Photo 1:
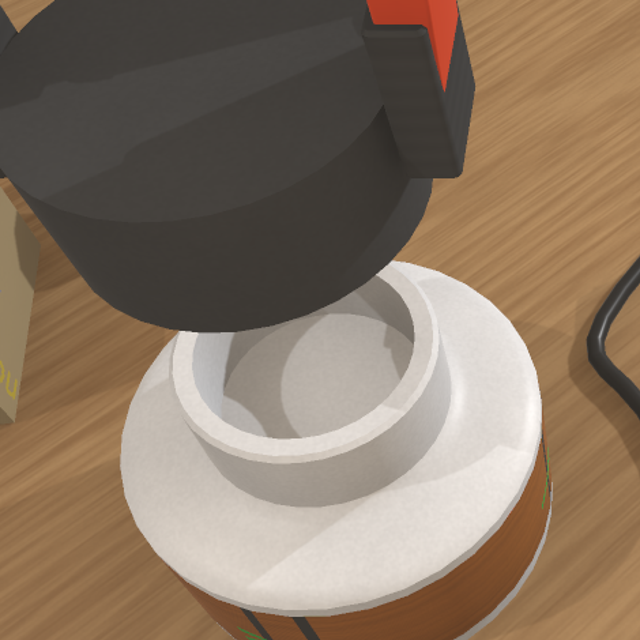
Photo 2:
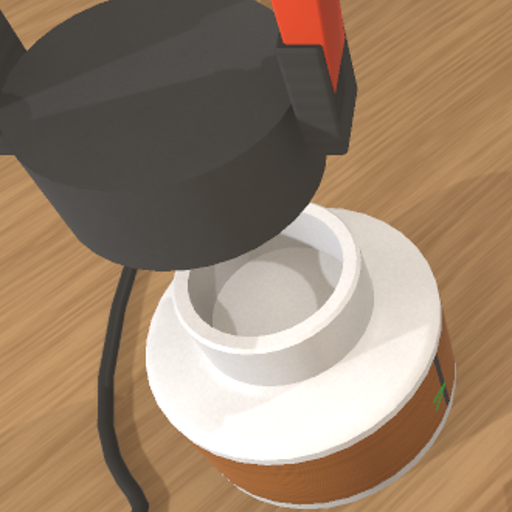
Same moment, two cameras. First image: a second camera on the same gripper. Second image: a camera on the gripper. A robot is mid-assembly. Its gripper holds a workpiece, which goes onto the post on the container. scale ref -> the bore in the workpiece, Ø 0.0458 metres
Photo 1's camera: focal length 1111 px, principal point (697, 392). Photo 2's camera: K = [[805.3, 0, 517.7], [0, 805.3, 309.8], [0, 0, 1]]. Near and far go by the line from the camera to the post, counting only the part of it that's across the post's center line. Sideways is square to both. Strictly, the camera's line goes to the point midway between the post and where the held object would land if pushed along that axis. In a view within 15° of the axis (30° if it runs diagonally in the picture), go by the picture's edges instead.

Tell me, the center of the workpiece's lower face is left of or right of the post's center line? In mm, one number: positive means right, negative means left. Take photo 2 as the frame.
-2.2

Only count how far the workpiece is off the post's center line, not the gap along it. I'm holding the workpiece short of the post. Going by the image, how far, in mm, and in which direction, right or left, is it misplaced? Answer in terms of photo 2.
2.2 mm, left

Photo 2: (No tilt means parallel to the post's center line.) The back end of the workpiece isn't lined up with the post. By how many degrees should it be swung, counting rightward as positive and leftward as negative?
-2°

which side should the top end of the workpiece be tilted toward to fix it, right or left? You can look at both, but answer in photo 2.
left
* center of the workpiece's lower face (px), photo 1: (254, 188)
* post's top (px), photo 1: (304, 345)
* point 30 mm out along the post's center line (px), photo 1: (253, 226)
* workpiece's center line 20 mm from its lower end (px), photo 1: (200, 78)
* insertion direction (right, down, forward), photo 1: [-0.05, 0.54, 0.84]
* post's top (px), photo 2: (265, 269)
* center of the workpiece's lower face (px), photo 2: (196, 166)
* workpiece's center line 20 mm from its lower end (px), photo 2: (157, 86)
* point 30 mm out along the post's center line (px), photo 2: (218, 183)
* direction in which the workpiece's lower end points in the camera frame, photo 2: [0.00, 0.54, 0.84]
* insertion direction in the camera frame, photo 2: [0.05, 0.53, 0.84]
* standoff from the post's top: 36.6 mm
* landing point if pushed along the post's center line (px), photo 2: (257, 274)
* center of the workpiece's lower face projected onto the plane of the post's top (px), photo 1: (316, 339)
